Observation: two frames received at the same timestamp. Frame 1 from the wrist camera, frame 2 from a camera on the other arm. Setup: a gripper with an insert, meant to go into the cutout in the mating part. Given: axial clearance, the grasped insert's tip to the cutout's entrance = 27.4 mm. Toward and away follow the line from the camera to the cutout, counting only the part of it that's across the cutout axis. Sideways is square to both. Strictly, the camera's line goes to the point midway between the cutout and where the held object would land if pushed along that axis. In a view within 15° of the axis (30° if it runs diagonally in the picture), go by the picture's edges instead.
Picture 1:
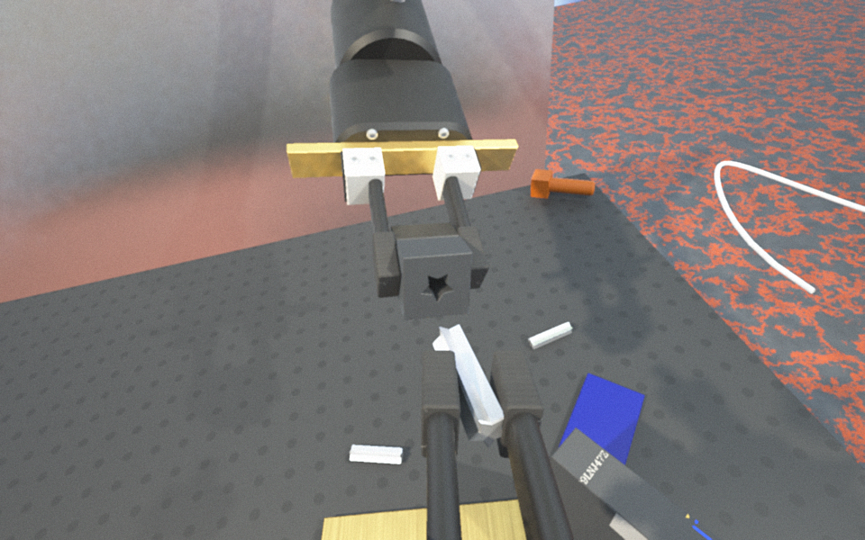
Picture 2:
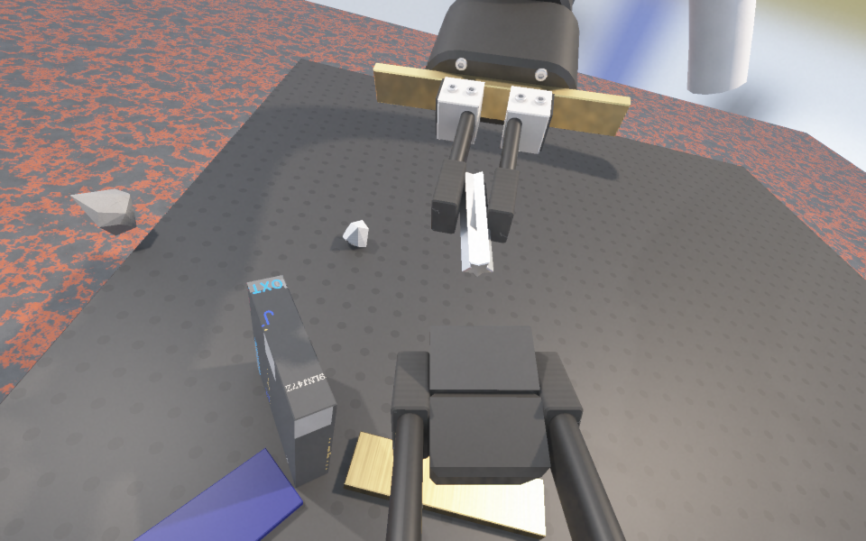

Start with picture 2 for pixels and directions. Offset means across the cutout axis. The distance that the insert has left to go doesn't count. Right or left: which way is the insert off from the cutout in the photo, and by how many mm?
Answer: Right, 2.4 mm
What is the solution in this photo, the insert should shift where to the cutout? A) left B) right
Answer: A
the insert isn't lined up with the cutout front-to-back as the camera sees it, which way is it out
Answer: back, away from the camera
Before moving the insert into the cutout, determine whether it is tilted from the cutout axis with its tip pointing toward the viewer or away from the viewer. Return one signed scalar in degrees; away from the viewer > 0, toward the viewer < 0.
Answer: 1
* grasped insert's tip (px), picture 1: [448, 336]
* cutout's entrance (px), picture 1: [437, 287]
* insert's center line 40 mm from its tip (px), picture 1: [490, 432]
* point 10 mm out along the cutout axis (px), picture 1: [444, 300]
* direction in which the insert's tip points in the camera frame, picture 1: [-0.22, -0.43, 0.88]
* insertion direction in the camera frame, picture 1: [-0.22, -0.44, 0.87]
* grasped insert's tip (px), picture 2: [478, 269]
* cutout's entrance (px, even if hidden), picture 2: [475, 344]
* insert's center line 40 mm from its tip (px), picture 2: [472, 180]
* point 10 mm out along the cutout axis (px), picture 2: [473, 313]
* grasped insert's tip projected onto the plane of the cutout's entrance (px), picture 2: [484, 348]
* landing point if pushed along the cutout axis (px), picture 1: [430, 294]
